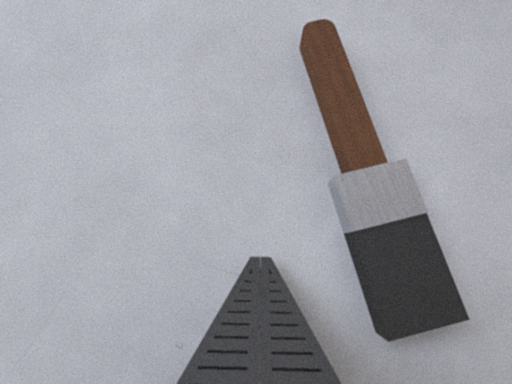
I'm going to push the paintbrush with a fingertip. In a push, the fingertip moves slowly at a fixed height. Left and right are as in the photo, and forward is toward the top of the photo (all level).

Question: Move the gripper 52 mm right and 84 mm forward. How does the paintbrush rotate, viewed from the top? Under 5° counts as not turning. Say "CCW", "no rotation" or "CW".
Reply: CW
